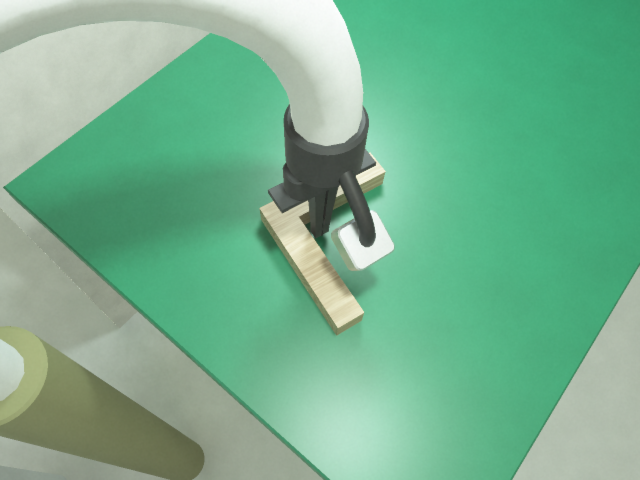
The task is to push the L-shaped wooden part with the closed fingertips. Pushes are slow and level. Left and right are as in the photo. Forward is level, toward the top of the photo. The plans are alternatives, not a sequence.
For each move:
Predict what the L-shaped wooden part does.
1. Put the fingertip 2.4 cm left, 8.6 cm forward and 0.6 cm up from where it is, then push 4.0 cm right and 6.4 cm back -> It slides, and turns clockwise by about 10° (seen from above).
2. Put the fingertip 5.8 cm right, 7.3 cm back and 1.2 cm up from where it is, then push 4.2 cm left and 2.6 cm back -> It slides, and turns clockwise by about 15° (seen from above).
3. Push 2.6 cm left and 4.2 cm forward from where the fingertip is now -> It slides along with almost no turn.
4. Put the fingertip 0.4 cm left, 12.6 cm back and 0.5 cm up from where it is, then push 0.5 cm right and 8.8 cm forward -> It slides, and turns counterclockwise by about 15° (seen from above).
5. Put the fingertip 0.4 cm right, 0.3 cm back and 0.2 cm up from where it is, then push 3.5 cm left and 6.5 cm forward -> It slides along with almost no turn.
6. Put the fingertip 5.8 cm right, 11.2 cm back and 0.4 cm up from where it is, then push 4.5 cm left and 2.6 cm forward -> It slides, and turns clockwise by about 10° (seen from above).
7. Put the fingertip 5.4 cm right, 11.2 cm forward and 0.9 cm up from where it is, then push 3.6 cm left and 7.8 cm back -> It slides, and turns clockwise by about 15° (seen from above).
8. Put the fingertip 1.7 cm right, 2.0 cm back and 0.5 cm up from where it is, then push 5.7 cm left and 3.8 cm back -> It slides, and turns clockwise by about 20° (seen from above).
